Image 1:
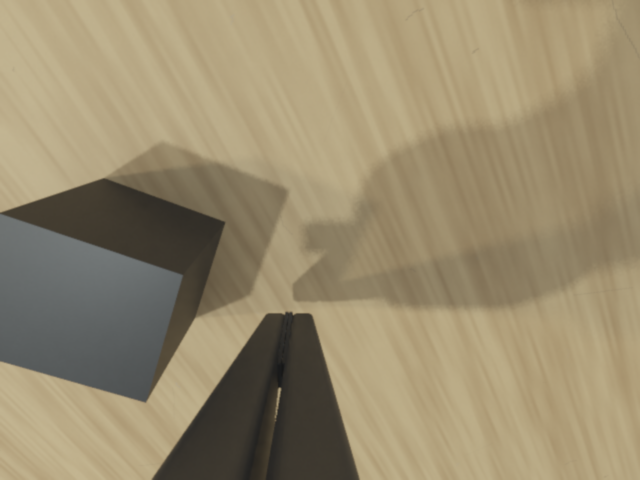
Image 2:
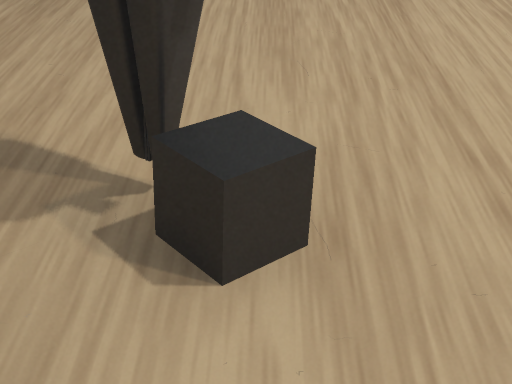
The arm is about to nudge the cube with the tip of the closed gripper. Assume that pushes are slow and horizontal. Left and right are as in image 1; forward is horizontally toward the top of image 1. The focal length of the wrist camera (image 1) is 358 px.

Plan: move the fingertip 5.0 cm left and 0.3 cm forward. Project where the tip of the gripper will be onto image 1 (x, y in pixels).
(146, 314)

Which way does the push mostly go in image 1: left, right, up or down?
left

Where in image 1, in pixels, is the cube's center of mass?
(122, 279)

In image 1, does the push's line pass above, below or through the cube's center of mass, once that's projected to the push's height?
Below it

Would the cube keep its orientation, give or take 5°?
No

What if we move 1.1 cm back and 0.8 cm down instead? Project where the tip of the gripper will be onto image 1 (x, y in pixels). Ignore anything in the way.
(291, 334)
